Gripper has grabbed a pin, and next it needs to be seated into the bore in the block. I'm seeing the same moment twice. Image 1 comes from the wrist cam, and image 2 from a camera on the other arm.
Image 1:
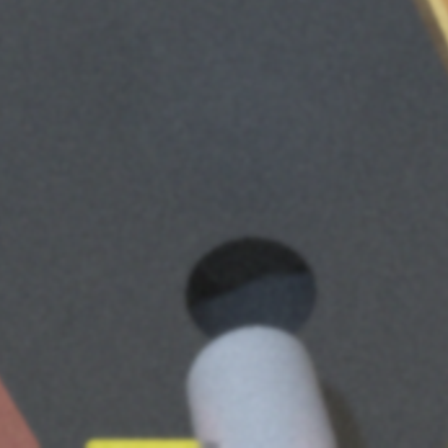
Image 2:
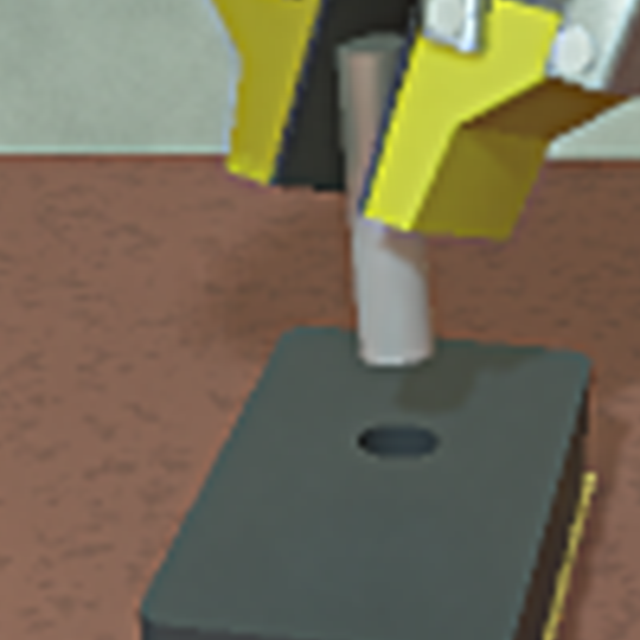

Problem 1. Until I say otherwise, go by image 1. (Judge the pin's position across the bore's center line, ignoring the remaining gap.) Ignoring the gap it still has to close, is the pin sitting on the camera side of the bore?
Yes
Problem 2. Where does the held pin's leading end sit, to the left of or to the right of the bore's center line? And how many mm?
left, 0.2 mm
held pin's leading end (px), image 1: (250, 381)
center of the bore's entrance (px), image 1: (251, 294)
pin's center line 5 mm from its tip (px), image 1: (263, 432)
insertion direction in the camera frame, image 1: [-0.07, -0.31, 0.95]
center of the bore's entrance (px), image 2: (398, 441)
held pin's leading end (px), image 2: (397, 352)
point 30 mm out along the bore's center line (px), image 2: (407, 193)
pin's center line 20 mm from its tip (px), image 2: (383, 179)
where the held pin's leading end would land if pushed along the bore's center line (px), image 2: (394, 445)
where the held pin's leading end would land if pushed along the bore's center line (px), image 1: (247, 278)
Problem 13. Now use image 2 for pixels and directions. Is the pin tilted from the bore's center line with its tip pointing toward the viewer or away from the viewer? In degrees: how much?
toward, 4°
